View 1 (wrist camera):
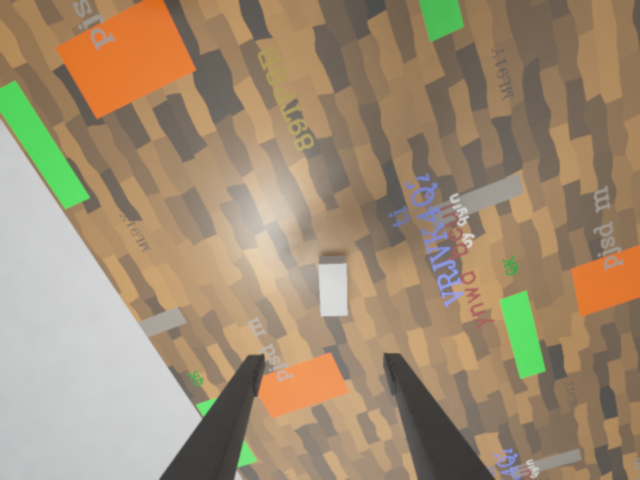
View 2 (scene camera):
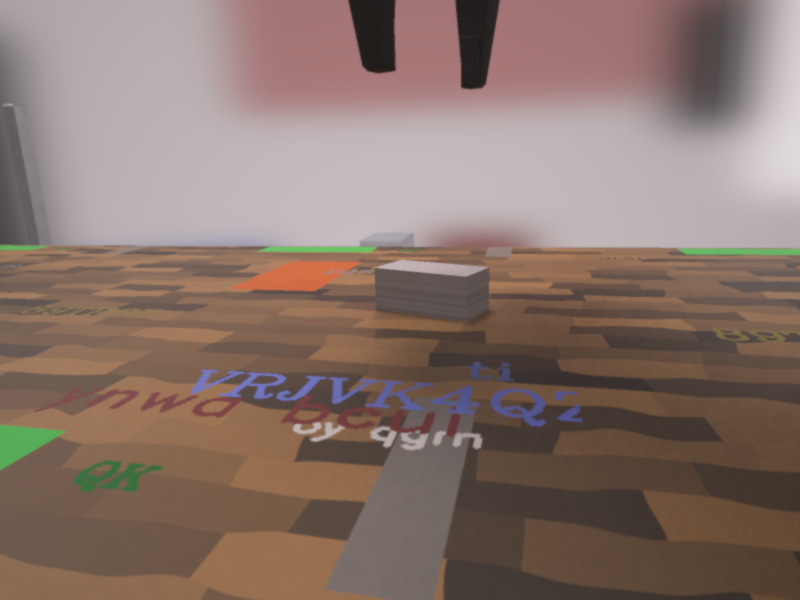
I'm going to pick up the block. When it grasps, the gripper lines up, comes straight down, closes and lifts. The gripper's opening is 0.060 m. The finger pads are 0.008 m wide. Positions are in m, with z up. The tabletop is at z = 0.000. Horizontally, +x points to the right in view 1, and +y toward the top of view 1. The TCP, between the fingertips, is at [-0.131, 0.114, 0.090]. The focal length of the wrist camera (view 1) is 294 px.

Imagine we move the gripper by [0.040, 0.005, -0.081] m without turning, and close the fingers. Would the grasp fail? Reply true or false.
true
